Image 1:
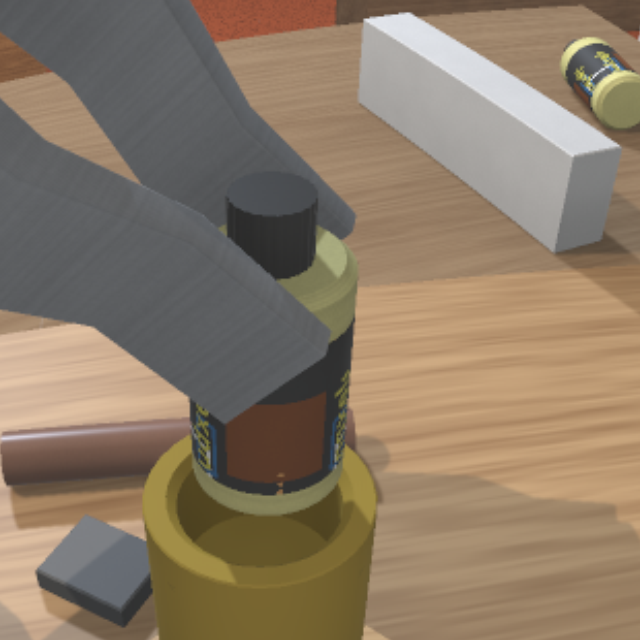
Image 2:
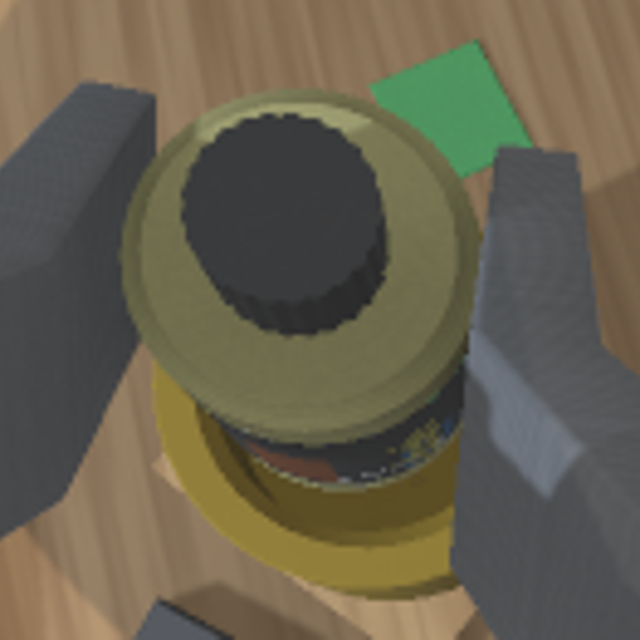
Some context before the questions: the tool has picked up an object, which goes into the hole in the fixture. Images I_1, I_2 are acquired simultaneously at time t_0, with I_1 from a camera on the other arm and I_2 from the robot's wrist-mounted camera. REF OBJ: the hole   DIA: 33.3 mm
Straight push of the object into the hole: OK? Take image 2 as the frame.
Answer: Yes. It's lined up and straight, so guide it straight in.
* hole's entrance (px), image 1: x=259, y=495
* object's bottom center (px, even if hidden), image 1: x=267, y=467
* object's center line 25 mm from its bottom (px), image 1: x=269, y=368
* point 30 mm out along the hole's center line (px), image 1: x=259, y=378
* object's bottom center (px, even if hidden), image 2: x=343, y=362
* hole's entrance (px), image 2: x=360, y=385
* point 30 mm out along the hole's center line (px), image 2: x=339, y=333
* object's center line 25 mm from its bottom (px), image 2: x=323, y=314
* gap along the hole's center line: 6 mm
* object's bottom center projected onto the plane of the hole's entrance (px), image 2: x=347, y=372
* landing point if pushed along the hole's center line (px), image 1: x=267, y=490
